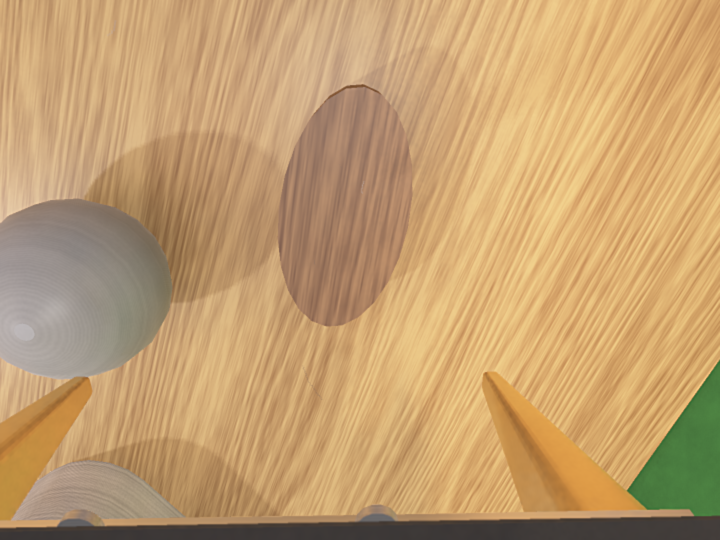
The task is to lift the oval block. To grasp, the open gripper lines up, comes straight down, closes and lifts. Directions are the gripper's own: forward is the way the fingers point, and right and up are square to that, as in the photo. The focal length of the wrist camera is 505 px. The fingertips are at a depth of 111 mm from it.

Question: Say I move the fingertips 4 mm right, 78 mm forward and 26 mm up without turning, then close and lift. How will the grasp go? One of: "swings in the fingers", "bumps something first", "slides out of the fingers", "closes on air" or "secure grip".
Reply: secure grip

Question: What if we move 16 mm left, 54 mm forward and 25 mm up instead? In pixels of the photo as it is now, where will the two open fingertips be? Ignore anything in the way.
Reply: [107, 208] and [394, 206]

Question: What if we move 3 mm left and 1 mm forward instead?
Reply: [78, 382] and [466, 377]

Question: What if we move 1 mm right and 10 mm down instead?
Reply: [104, 421] and [483, 416]

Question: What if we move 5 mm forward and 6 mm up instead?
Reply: [95, 349] and [479, 345]

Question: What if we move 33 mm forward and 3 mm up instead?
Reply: [145, 304] and [454, 301]

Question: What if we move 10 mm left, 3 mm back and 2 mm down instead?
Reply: [37, 402] and [438, 397]

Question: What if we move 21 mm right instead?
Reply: [186, 383] and [575, 379]
